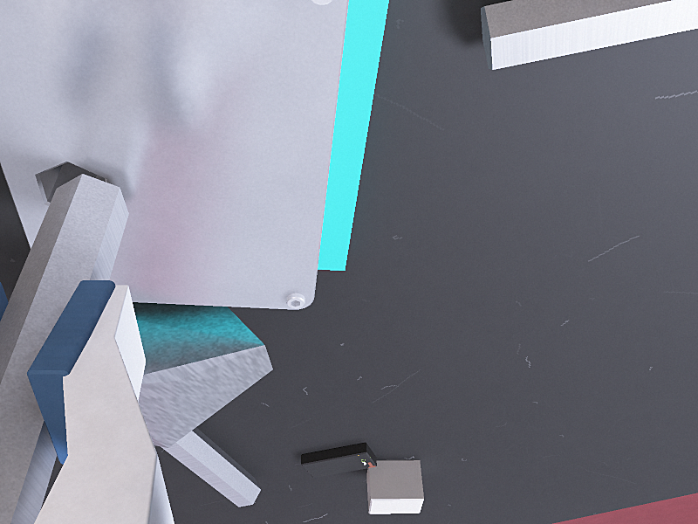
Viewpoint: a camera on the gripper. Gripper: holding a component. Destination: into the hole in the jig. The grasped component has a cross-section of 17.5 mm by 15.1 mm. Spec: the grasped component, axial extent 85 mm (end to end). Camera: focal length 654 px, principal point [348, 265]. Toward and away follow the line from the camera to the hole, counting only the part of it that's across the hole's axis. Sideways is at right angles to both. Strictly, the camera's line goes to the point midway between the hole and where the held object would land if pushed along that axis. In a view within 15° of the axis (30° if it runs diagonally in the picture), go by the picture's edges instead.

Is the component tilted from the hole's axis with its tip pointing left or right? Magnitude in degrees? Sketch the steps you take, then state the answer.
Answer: Tip at [93, 201]
50 mm back along its center line: [31, 375]
If it were straight, that would be at [33, 375]
The difference has a component of 2.5 px left
At about 5.58 px/mm, that's 2.5 / 5.58 = 0.4 mm
Its tail end leans asin(0.4 / 50) = 0° that way
Answer: 0°
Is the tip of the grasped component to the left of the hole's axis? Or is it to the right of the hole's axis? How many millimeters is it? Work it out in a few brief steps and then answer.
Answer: Tip at [93, 201], hole at [75, 191]
Gap along the axis ≈ 3.1 mm
Pushed straight in, it lands at [96, 193]
Its miss has a component of 20.5 px right
Scale that way ≈ 4.37 px/mm
Offset = 20.5 / 4.37 = 4.7 mm
Answer: 4.7 mm right
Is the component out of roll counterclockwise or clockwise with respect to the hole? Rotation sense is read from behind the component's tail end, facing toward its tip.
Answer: Counterclockwise
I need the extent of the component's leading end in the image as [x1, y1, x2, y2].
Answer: [58, 175, 127, 225]
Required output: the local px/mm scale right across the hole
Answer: 4.4
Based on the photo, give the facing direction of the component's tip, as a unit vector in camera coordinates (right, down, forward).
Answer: [-0.02, -0.74, 0.67]
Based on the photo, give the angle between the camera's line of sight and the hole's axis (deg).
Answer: 45
